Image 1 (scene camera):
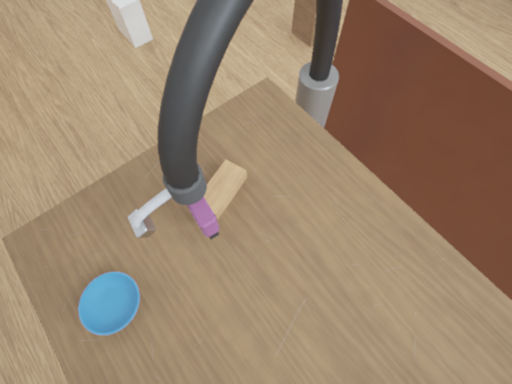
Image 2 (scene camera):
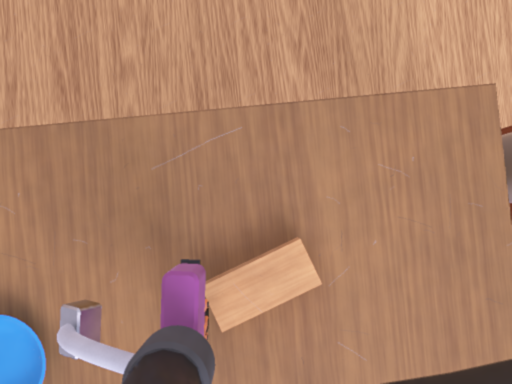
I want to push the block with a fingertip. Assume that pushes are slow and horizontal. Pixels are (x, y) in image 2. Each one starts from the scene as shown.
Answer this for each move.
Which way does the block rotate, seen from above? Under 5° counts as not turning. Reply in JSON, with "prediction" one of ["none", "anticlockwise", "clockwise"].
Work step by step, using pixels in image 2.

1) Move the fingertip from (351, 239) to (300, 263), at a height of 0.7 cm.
Center of mass: (261, 282)
Looking along the push, its line passes 0.1 cm left of the center of mass.
That leaves almost no lever to turn it.
Answer: {"prediction": "none"}

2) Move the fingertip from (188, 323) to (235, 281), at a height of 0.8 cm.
Center of mass: (261, 282)
Looking along the push, its line passes 1.7 cm left of the center of mass.
Pushing on the left turns it clockwise.
Answer: {"prediction": "clockwise"}

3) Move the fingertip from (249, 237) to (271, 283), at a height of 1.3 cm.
Center of mass: (261, 282)
Looking along the push, its line passes 0.8 cm left of the center of mass.
Pushing on the left turns it clockwise.
Answer: {"prediction": "clockwise"}

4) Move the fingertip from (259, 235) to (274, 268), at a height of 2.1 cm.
Center of mass: (261, 282)
Looking along the push, its line passes 1.8 cm left of the center of mass.
Pushing on the left turns it clockwise.
Answer: {"prediction": "clockwise"}

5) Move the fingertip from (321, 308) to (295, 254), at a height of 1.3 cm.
Center of mass: (261, 282)
Looking along the push, its line passes 4.2 cm right of the center of mass.
Pushing on the right turns it counterclockwise.
Answer: {"prediction": "anticlockwise"}
